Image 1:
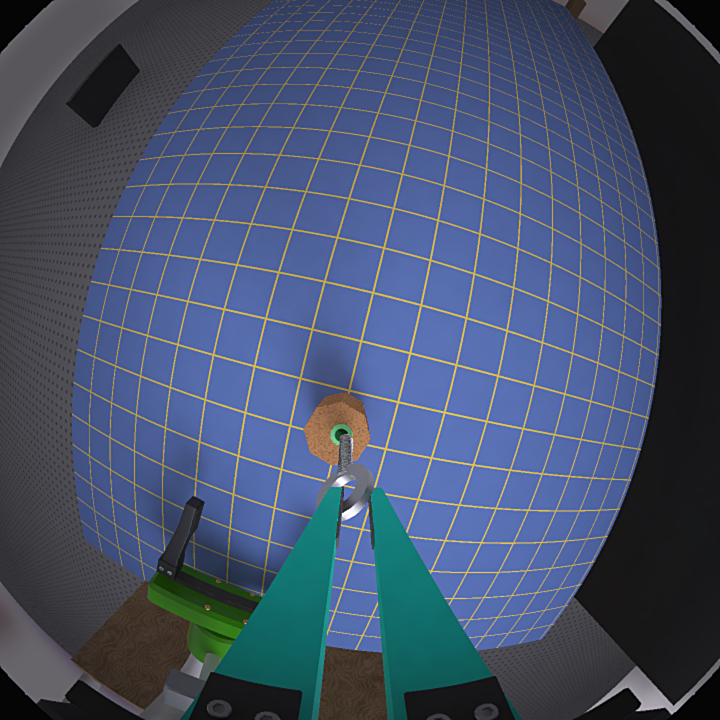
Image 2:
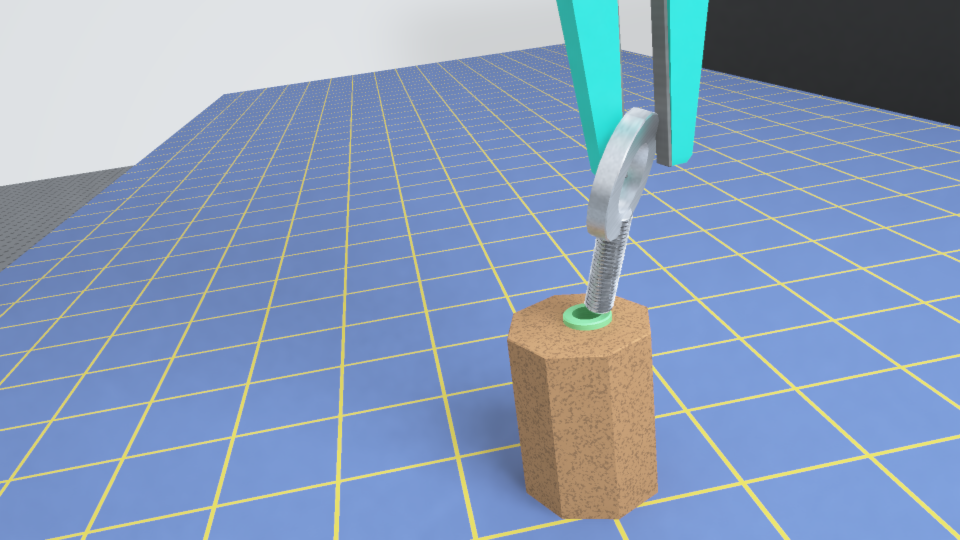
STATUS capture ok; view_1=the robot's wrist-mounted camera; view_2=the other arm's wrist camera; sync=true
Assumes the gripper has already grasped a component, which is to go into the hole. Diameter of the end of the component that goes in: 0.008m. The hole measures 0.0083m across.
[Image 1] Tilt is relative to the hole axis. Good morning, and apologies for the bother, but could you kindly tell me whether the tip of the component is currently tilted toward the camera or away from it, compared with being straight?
Toward
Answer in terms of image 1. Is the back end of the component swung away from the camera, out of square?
Yes
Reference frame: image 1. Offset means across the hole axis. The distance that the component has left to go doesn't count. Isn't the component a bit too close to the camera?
No
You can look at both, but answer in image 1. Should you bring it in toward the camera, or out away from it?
In toward the camera
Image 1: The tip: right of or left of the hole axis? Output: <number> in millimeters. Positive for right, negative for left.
3.2
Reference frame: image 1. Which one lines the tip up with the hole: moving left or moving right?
Left
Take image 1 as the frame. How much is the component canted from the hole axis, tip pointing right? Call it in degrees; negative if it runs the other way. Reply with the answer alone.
-4
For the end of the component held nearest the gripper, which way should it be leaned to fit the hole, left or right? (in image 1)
left
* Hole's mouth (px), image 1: (341, 435)
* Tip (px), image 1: (346, 438)
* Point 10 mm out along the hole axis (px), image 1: (340, 439)
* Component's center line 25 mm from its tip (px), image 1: (345, 467)
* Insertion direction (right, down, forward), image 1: [-0.01, 0.00, 1.00]
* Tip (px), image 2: (598, 304)
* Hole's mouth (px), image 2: (587, 312)
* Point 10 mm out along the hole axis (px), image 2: (584, 279)
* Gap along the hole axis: 2.3 mm
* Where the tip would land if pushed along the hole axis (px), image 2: (599, 312)
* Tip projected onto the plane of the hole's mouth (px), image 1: (346, 437)
